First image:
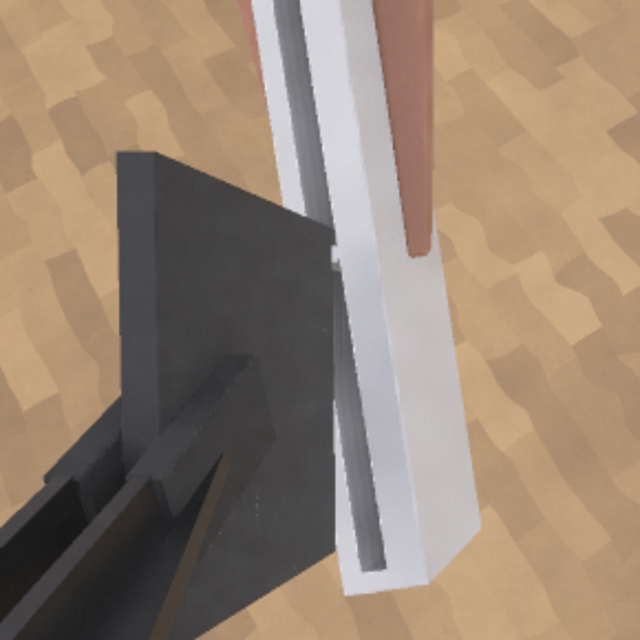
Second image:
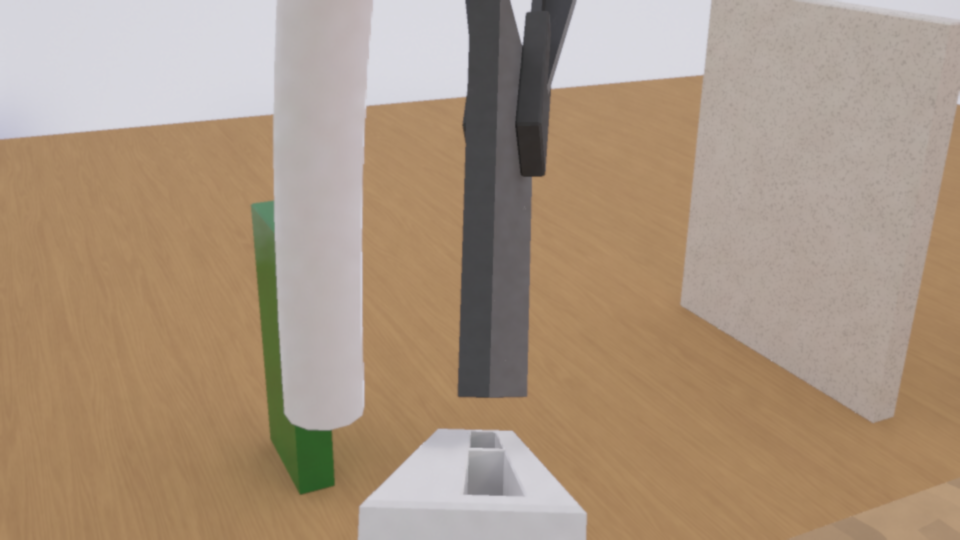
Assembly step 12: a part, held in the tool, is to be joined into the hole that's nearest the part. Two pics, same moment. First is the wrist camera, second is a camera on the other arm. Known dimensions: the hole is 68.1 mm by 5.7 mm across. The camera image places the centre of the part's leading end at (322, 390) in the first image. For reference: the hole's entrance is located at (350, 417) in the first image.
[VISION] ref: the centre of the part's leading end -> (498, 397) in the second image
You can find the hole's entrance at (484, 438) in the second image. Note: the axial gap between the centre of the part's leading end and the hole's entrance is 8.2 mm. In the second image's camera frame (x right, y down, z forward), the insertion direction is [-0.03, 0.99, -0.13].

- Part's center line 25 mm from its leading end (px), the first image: (276, 394)
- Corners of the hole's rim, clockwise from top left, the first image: (313, 264), (339, 260), (386, 569), (361, 573)
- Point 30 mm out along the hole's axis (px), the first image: (301, 427)
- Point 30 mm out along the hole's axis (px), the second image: (488, 288)
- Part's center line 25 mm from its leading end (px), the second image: (501, 269)
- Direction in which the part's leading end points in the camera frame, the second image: [-0.03, 0.99, -0.13]
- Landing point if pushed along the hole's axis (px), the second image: (497, 440)
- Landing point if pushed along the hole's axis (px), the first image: (334, 389)
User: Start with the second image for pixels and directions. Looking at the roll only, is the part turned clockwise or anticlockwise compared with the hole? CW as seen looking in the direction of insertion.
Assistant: Clockwise
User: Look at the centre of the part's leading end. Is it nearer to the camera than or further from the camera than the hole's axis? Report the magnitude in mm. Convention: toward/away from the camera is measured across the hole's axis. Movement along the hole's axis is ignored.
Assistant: 6.5 mm nearer
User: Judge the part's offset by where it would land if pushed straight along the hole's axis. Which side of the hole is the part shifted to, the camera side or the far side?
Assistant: The camera side, 6.5 mm.
